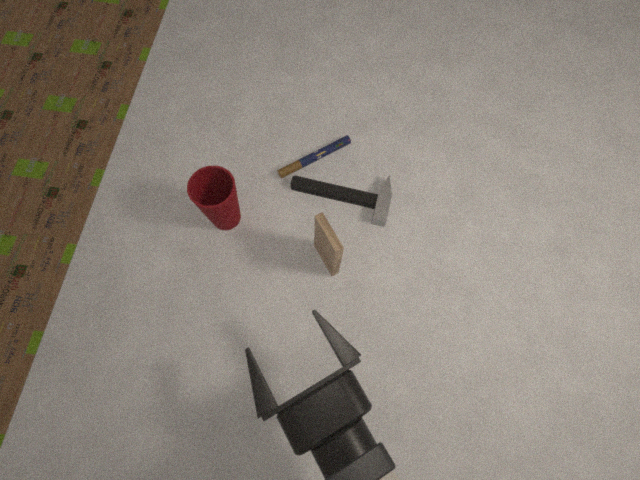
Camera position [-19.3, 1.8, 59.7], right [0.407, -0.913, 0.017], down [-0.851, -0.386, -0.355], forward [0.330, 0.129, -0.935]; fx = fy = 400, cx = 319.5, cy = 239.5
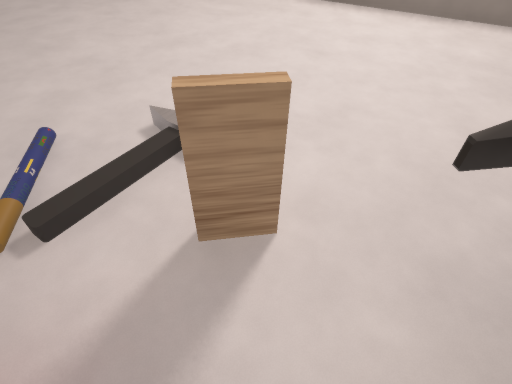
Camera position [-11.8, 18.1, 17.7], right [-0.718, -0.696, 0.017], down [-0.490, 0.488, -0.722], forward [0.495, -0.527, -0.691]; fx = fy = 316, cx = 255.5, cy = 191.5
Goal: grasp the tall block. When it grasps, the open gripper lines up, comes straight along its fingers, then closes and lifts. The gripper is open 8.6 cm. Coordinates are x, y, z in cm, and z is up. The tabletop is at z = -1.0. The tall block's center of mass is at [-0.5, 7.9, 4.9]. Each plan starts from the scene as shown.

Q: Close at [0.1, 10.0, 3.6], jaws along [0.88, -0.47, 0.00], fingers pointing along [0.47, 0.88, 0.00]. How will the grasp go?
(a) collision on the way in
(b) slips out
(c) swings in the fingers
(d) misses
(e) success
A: e

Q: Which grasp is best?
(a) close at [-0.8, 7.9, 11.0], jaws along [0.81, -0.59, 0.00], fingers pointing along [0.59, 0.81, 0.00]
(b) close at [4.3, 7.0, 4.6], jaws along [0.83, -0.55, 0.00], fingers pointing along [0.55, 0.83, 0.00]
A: (a)

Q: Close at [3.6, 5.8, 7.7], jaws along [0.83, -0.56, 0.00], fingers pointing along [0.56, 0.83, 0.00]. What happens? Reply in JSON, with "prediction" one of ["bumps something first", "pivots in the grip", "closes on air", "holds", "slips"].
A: {"prediction": "bumps something first"}

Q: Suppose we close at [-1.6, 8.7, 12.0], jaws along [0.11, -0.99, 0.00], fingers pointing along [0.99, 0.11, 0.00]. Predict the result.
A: The fingers miss it, and close on air.

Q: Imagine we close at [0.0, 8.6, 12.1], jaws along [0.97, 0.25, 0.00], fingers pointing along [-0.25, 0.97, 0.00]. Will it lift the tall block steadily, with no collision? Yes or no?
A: No
